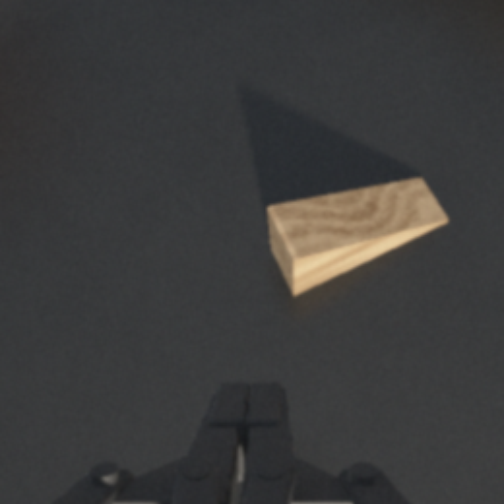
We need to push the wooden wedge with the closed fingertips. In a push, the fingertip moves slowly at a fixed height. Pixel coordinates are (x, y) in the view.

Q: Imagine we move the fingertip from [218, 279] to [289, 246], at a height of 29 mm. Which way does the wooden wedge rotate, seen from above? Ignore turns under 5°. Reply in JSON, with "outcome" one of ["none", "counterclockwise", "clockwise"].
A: {"outcome": "none"}

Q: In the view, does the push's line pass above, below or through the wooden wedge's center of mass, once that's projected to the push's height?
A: Through it

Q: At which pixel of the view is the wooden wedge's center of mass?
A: [340, 232]

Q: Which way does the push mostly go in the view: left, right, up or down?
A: right
